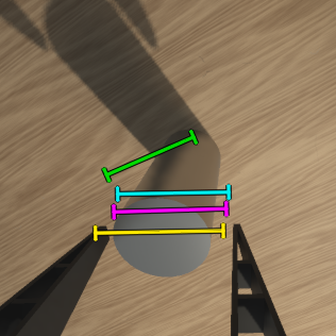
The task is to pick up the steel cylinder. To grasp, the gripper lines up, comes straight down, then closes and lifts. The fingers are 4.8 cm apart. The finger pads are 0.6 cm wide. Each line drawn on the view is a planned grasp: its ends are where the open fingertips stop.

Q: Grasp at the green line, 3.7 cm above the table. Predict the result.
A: A finger catches its edge, and pushes it aside.
